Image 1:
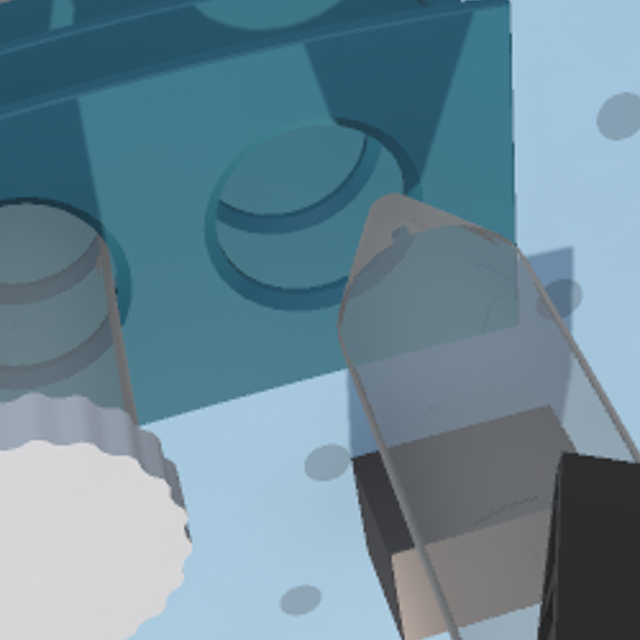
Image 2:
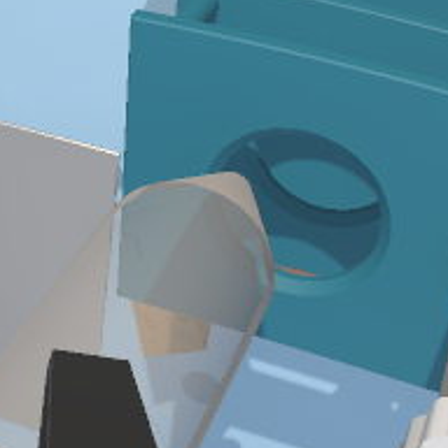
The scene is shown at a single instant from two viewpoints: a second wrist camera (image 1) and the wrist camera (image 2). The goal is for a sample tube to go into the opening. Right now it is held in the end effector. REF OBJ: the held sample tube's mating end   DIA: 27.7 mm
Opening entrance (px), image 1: [315, 218]
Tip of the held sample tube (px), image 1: [390, 213]
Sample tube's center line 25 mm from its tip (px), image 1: [437, 311]
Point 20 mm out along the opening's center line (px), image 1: [347, 290]
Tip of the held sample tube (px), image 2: [231, 189]
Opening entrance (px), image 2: [294, 215]
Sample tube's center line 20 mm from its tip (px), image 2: [196, 247]
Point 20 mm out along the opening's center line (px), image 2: [262, 280]
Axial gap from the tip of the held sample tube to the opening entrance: 0 mm
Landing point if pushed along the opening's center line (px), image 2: [232, 188]
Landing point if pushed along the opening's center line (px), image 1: [390, 212]

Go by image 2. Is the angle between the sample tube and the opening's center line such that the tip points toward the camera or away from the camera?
Away

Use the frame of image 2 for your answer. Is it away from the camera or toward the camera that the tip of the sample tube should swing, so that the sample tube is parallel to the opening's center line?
Toward

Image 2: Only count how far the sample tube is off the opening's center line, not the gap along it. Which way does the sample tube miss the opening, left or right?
left

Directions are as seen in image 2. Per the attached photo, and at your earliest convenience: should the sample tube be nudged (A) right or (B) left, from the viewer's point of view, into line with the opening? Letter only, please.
A

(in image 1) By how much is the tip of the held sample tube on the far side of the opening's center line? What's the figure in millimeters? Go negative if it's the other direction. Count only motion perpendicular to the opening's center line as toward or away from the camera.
5

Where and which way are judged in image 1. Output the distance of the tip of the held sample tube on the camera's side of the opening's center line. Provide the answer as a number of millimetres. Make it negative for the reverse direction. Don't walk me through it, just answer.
-5
